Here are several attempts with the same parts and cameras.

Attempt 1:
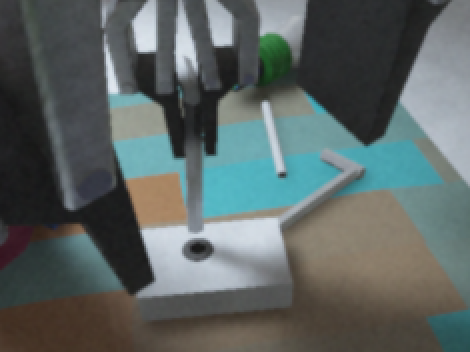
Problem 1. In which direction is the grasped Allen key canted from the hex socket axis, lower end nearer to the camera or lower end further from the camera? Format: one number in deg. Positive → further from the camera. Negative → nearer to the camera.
-2.2
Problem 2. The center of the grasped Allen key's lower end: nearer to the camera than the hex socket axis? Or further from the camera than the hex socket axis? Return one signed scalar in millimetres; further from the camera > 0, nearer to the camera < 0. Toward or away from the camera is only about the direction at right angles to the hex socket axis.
3.6
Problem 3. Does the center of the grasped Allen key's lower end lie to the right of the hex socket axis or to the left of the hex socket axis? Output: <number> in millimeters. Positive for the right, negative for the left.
-0.2
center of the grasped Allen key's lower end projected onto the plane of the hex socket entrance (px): [196, 243]

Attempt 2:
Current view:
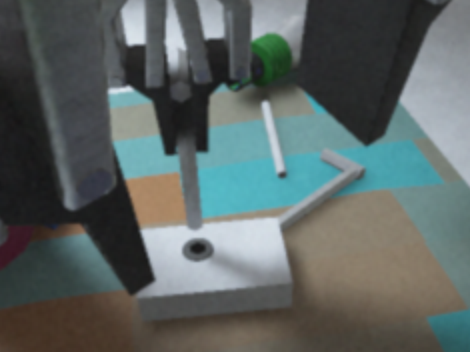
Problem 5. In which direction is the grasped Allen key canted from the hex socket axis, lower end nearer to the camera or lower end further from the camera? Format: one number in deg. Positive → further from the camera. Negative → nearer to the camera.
0.0
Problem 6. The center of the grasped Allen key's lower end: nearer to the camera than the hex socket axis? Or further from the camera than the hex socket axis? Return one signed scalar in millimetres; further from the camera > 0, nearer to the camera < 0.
0.0
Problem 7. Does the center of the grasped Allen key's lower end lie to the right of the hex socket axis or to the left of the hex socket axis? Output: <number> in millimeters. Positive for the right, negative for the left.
0.0
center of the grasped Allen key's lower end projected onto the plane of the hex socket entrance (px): [197, 248]

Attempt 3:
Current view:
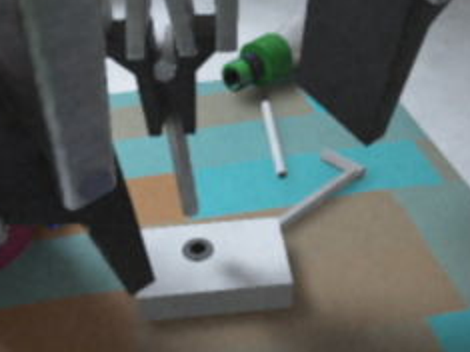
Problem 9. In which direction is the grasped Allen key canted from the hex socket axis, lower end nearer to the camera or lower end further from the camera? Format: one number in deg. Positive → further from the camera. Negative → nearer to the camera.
1.0
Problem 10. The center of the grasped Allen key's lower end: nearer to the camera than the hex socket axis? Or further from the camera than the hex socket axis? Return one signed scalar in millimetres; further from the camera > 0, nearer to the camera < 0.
-3.0
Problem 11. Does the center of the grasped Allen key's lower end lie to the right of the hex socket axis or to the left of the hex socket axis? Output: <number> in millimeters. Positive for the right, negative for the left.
-1.2
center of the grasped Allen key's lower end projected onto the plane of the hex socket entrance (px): [195, 252]

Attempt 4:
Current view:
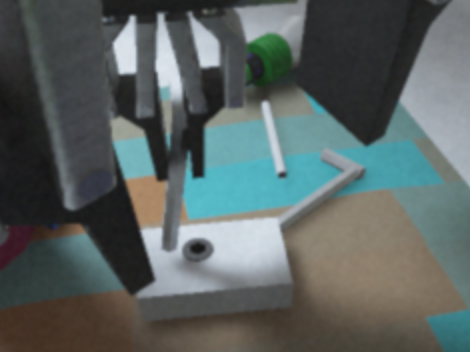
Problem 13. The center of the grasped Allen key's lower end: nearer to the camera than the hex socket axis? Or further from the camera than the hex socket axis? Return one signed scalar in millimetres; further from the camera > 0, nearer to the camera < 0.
-3.8
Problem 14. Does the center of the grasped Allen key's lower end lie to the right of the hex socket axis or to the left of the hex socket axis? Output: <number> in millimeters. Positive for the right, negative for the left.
-15.2
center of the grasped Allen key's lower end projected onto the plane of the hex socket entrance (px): [170, 256]

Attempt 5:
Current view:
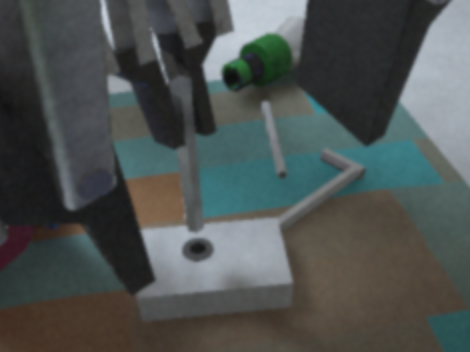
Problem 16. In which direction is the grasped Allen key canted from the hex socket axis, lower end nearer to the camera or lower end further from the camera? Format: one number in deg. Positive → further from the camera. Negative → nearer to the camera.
1.8
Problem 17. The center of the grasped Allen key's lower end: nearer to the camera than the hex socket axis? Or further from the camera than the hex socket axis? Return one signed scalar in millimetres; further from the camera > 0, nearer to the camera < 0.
-12.7
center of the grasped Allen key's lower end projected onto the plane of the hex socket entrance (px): [199, 265]
